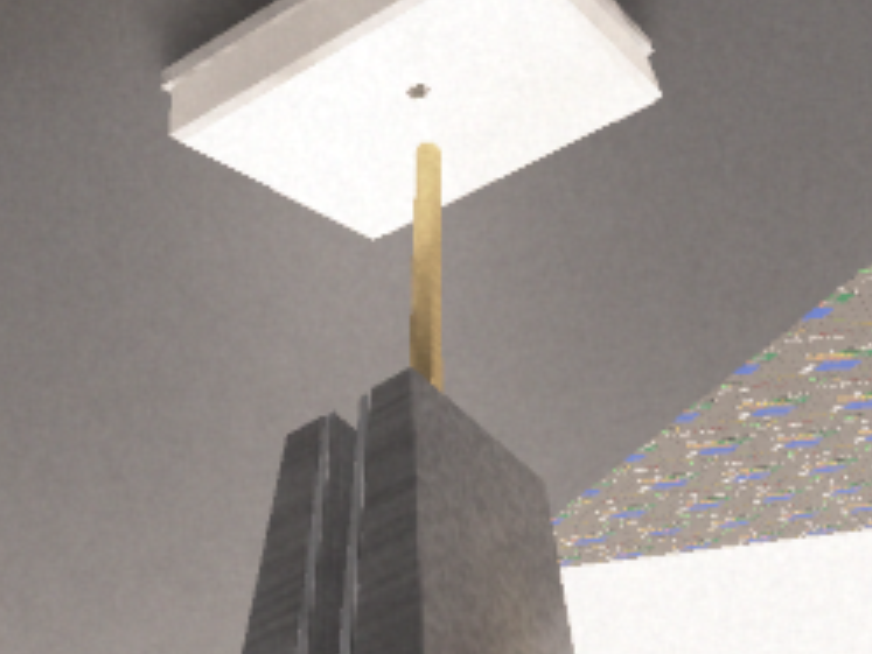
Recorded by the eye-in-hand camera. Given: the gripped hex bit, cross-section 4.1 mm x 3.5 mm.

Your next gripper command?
Tilt the gripped hex bit's tail end 7 deg right and 20 deg away from the camera, pivoting on its tip. Roll it 2 deg clockwise, as seen from its tail end. Shift the gripped hex bit 3.4 mm toward the camera. Then guide it straight in.
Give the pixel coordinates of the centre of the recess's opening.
(418, 91)
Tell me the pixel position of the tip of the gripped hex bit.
(428, 149)
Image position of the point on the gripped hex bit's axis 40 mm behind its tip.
(425, 366)
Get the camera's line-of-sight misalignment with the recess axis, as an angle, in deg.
55 deg
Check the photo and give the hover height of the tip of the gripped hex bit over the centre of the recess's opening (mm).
8.9 mm
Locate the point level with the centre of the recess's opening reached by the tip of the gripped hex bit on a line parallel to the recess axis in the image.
(420, 103)
